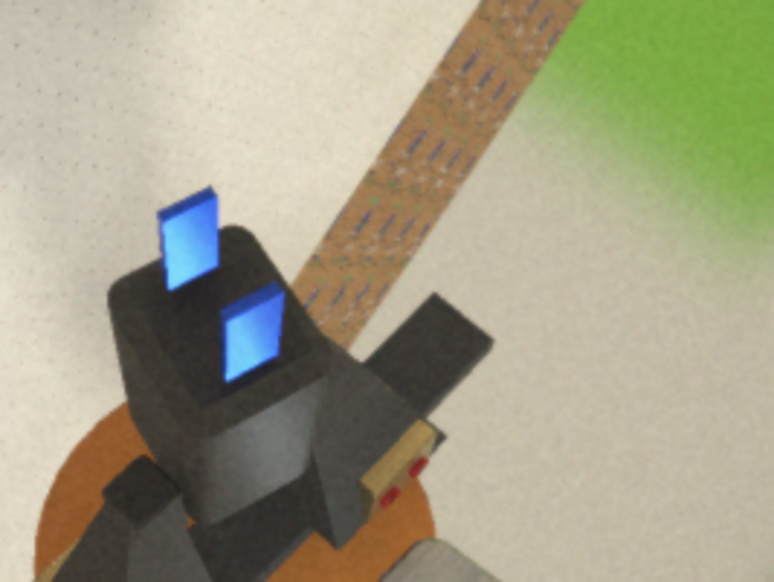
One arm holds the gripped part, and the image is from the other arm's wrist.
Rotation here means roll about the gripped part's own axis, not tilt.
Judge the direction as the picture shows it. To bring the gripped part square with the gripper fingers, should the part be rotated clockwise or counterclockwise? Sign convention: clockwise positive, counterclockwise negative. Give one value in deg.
-14.5
